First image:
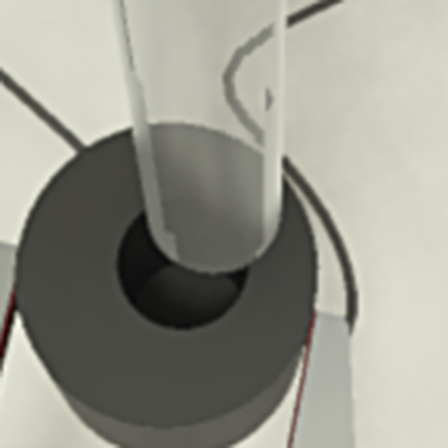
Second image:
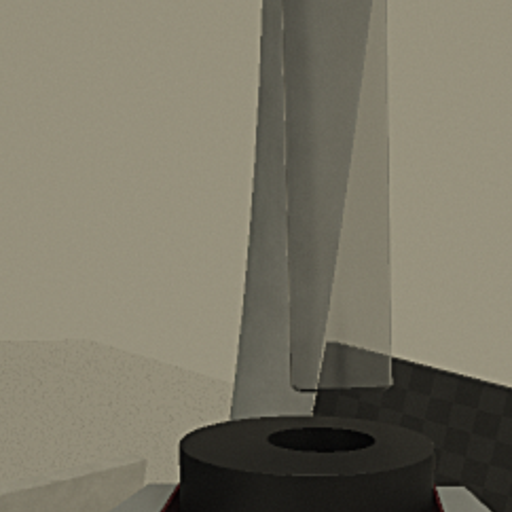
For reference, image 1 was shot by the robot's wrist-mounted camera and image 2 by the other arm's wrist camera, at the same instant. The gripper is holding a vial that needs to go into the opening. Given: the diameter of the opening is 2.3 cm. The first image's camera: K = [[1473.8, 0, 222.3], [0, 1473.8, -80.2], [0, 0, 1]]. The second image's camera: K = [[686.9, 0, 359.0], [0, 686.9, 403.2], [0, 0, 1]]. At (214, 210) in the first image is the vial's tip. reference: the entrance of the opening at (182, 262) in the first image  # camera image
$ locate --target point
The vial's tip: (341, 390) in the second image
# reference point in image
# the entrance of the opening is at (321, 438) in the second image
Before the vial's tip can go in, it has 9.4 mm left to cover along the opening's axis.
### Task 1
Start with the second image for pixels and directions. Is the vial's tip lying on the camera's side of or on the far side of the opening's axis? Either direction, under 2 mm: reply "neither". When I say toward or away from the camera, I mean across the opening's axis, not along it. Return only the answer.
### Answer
far side
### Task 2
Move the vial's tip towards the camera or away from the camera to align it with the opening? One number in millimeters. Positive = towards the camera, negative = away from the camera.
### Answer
8
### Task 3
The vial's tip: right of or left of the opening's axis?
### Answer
right
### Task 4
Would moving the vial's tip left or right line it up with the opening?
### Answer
left
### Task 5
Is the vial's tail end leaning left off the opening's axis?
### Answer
yes
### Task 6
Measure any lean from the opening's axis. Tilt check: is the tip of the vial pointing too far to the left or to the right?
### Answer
right
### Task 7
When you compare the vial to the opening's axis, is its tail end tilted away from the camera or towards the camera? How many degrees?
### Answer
away, 6 degrees
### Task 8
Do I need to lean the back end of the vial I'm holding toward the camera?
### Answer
Yes.
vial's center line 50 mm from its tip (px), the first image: (204, 76)
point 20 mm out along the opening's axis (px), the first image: (179, 233)
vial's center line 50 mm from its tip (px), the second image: (337, 157)
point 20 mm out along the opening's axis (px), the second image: (323, 344)
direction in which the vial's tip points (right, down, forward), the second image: [0.02, 1.00, 0.07]
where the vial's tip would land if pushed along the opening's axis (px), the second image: (340, 431)
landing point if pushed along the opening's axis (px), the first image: (214, 224)
